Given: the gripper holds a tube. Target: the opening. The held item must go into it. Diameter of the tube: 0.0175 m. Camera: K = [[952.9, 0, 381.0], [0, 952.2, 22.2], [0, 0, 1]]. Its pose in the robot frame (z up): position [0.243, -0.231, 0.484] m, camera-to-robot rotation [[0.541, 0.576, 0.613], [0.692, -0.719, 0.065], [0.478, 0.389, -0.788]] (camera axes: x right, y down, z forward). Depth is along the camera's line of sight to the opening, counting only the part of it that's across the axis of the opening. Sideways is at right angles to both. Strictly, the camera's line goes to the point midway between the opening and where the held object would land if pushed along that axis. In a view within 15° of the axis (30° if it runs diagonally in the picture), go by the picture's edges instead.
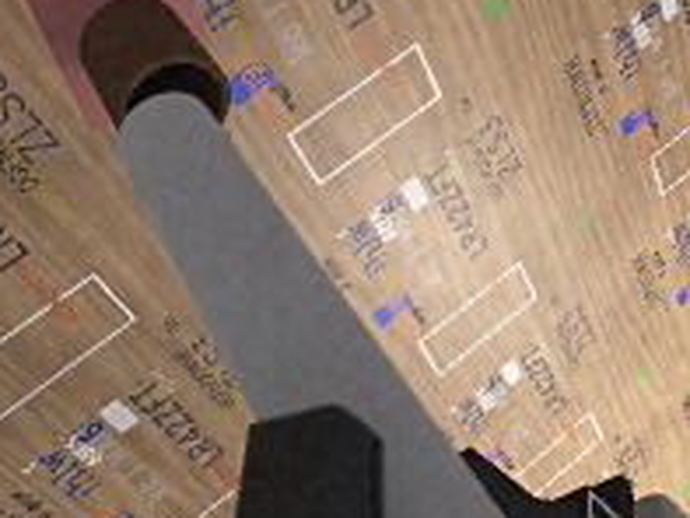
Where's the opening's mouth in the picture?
x=175, y=107

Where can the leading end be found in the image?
x=165, y=137

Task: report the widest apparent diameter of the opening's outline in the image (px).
99 px

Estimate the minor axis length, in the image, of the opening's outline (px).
80 px

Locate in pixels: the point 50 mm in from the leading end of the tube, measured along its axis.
x=276, y=316

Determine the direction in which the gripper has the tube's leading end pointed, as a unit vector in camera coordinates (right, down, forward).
[-0.48, -0.39, 0.79]

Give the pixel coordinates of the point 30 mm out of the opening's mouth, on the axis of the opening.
x=231, y=191

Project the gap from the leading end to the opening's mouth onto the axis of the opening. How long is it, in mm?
11.5 mm

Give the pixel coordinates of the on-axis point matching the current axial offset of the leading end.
x=195, y=137

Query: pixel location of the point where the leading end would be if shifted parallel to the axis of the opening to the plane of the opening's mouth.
x=147, y=107

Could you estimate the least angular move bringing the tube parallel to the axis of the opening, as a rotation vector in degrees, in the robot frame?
[0, 0, 0]

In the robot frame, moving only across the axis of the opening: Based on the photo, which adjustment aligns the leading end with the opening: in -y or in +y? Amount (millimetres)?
+y, 3.1 mm

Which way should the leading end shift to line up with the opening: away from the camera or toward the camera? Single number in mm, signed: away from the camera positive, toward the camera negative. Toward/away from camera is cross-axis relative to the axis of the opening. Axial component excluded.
3.5

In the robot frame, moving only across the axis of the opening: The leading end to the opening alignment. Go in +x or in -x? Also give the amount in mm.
+x, 4.5 mm

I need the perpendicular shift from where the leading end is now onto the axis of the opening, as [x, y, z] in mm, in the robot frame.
[4.5, 3.1, 0.0]
